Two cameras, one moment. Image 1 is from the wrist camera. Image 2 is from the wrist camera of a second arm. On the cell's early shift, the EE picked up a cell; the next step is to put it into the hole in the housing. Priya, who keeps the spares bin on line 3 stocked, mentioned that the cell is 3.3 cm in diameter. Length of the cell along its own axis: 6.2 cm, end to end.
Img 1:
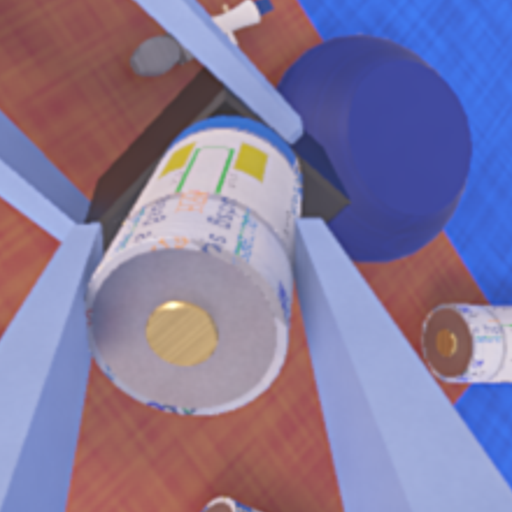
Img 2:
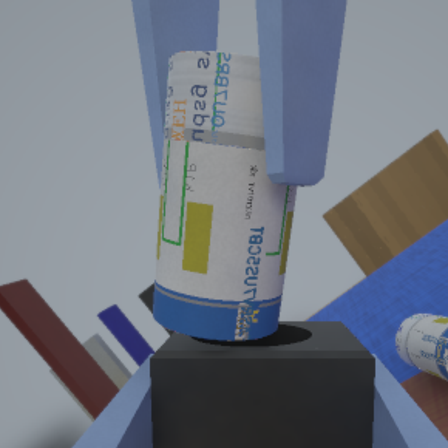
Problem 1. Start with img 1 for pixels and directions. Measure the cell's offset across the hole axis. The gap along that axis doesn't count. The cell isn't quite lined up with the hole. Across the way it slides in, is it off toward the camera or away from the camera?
toward

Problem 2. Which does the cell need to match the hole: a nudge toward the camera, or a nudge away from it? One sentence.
It needs a nudge away from the camera.

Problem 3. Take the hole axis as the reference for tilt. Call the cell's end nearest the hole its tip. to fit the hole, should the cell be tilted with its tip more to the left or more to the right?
left

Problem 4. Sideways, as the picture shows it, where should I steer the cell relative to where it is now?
Further left

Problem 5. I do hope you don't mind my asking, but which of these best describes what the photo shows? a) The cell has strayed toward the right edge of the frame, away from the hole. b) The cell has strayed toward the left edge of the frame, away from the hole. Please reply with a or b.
a
